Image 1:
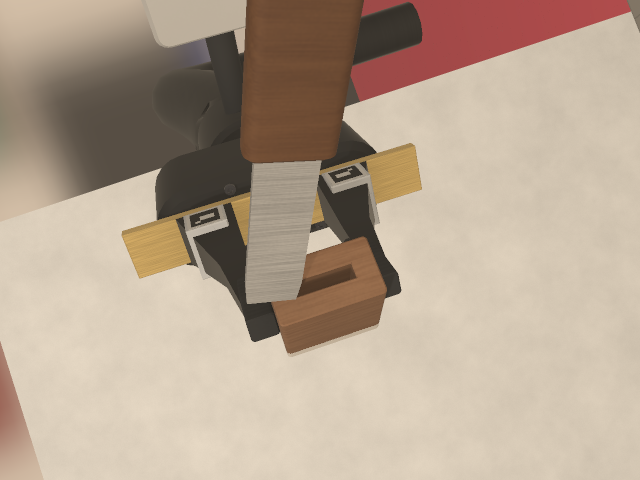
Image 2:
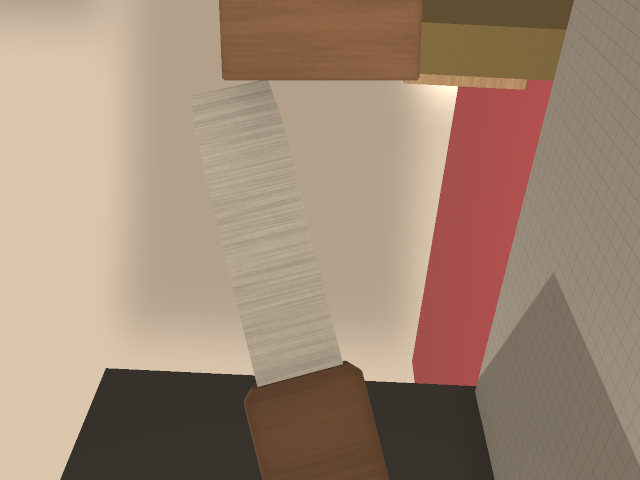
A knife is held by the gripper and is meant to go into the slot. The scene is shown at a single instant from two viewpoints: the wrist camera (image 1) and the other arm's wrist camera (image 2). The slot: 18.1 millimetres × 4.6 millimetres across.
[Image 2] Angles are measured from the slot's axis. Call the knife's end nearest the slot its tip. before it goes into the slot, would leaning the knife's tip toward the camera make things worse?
no
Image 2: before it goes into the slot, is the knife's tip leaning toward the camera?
no
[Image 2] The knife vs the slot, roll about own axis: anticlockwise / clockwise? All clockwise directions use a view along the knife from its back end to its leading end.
Clockwise
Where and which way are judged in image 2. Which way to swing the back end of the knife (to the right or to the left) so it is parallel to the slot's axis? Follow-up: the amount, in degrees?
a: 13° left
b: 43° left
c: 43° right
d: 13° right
a
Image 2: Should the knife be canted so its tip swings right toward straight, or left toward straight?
Right
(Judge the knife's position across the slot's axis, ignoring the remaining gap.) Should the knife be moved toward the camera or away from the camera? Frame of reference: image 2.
toward the camera
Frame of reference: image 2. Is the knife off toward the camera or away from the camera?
away from the camera
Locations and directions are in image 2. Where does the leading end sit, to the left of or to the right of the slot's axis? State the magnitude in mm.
Left, 16.2 mm
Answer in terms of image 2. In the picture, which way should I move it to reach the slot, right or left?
right
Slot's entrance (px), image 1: [324, 279]
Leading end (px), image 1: [271, 300]
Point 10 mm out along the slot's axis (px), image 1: [324, 267]
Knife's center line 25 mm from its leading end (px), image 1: [278, 239]
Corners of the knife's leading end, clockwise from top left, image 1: [246, 301], [295, 296], [296, 299], [247, 304]
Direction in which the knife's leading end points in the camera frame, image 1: [-0.13, 0.69, 0.71]
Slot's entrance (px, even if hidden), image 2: [320, 78]
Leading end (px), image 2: [229, 88]
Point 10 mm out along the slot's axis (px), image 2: [320, 135]
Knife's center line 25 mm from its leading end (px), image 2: [263, 224]
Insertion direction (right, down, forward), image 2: [0.00, -0.96, -0.28]
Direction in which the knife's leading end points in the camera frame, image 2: [-0.24, -0.97, 0.02]
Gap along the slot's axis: 1.7 mm
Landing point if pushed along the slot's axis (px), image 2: [229, 78]
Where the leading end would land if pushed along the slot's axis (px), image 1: [271, 302]
